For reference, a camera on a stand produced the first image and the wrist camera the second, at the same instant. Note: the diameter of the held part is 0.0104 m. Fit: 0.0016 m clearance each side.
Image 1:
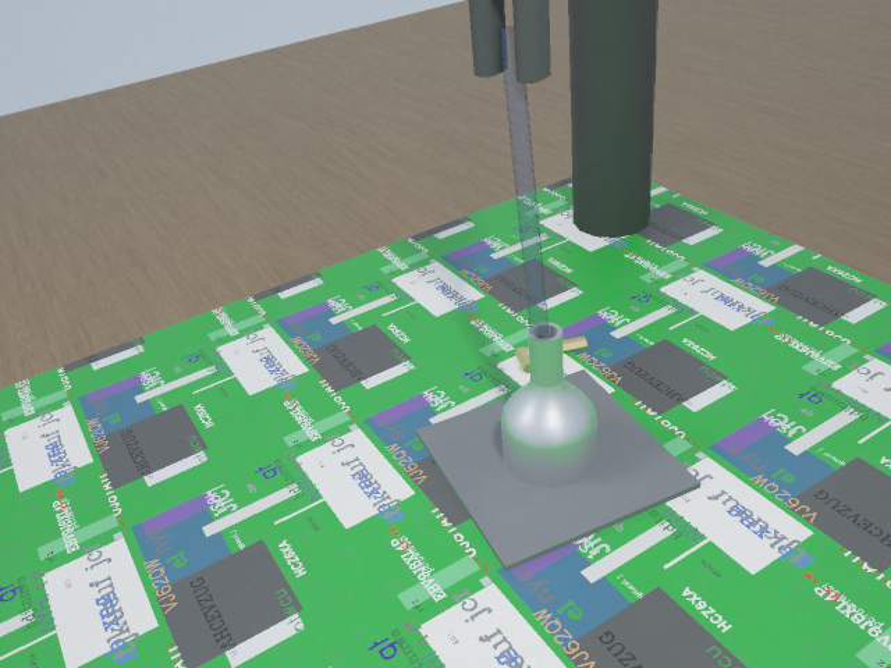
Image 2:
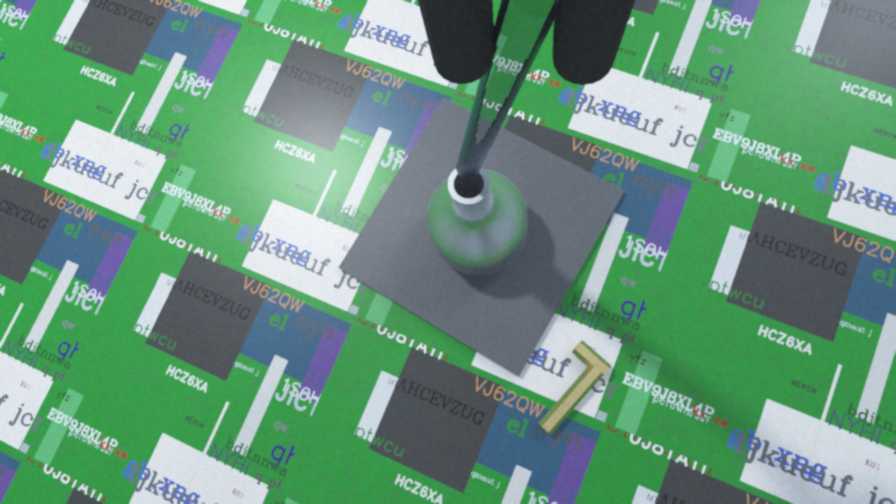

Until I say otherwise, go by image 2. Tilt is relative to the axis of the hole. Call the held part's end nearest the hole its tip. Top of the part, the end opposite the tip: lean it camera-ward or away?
Away
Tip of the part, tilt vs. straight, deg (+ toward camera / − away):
-10°
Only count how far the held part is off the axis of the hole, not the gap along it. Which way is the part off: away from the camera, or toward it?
away
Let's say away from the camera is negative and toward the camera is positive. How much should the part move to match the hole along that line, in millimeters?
+5.9 mm
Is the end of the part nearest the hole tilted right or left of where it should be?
left
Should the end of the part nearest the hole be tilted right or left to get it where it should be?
right
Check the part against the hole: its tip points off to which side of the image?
Left
